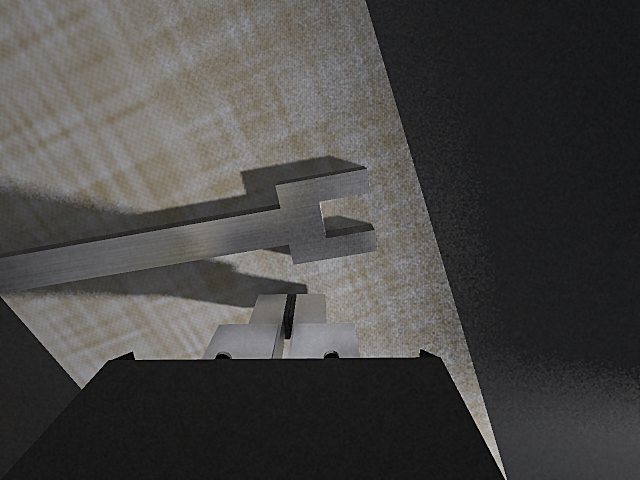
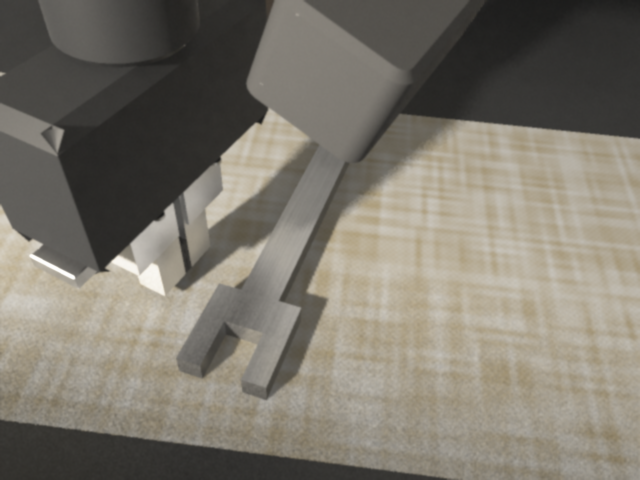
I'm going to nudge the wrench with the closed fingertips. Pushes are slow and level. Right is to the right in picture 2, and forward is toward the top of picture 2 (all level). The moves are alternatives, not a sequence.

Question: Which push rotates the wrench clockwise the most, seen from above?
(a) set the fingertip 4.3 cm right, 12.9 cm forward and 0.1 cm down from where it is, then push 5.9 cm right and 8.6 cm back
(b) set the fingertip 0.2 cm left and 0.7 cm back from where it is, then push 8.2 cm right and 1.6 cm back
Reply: (a)

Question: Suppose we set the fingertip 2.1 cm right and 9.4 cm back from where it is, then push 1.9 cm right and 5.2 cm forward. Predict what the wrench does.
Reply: It slides along with almost no turn.

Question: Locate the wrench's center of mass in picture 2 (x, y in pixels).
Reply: (301, 219)
